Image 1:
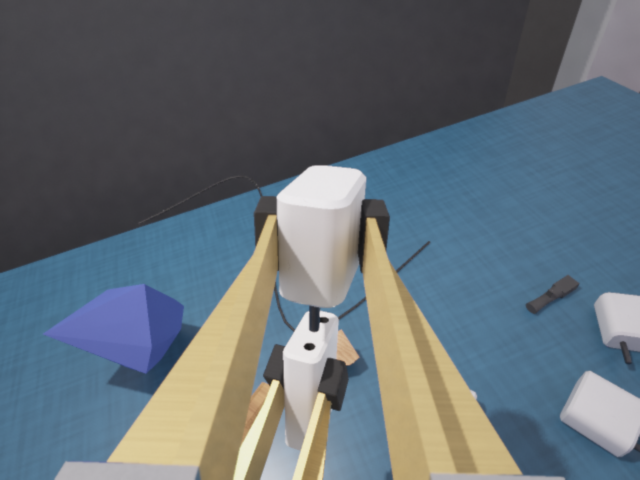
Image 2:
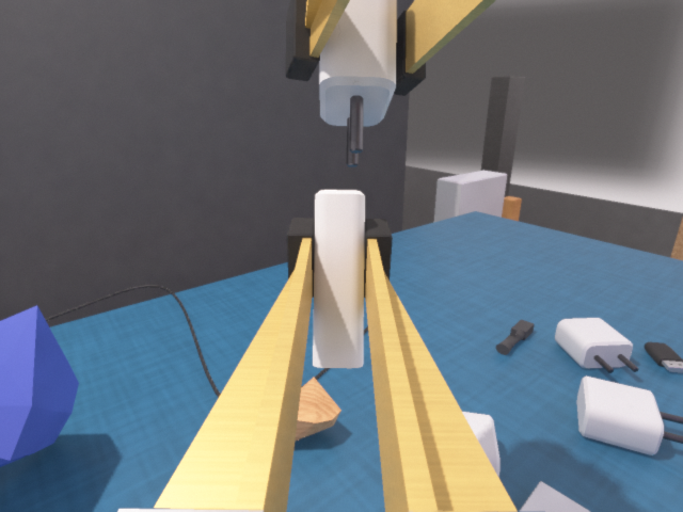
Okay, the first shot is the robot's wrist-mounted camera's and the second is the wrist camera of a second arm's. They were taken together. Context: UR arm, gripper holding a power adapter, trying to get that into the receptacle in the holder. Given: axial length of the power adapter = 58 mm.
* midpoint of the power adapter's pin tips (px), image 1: (320, 315)
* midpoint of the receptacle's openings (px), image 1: (316, 332)
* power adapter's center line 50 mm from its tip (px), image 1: (324, 201)
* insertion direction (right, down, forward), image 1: [-0.03, 0.90, 0.44]
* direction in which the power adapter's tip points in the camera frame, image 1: [-0.03, 0.90, 0.44]
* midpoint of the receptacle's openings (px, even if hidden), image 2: (344, 198)
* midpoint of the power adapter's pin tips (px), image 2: (354, 159)
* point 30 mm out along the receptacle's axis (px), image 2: (346, 114)
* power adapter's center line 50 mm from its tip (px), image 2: (355, 17)
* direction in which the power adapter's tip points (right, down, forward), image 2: [-0.01, 1.00, -0.03]
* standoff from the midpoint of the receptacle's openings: 13 mm
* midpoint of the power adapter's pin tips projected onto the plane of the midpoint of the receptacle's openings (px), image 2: (353, 196)
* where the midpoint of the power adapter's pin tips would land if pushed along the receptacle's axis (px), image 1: (320, 340)

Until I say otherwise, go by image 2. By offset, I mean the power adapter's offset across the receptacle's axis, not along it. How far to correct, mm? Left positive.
3 mm

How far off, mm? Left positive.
-3 mm

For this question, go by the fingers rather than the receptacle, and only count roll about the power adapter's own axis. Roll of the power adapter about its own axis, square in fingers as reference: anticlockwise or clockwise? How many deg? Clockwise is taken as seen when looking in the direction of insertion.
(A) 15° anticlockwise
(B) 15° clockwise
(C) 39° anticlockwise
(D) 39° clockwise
B

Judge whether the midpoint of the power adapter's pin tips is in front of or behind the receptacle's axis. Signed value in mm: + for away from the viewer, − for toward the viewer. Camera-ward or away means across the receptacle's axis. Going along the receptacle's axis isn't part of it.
-4

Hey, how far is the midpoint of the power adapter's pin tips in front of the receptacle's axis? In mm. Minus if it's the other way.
+4

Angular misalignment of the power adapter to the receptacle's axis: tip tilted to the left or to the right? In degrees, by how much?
0°

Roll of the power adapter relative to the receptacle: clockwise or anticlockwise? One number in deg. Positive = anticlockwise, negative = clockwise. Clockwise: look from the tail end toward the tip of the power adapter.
+2

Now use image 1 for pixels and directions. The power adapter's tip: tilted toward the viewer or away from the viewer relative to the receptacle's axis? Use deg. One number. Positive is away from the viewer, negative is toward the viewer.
0
